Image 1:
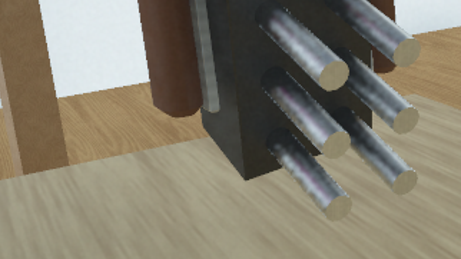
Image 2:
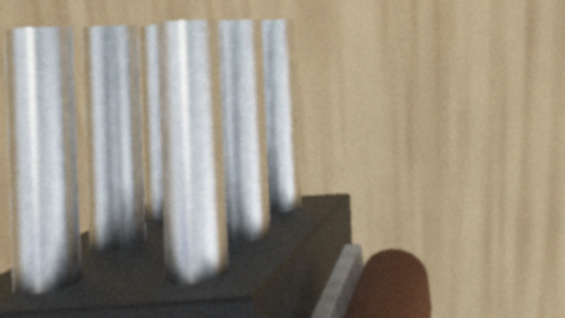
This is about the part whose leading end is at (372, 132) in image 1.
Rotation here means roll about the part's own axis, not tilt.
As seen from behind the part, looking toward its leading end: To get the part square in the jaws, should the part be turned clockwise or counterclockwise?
counterclockwise

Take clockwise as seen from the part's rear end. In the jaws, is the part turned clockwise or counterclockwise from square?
clockwise

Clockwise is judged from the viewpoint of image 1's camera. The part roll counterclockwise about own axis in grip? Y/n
yes
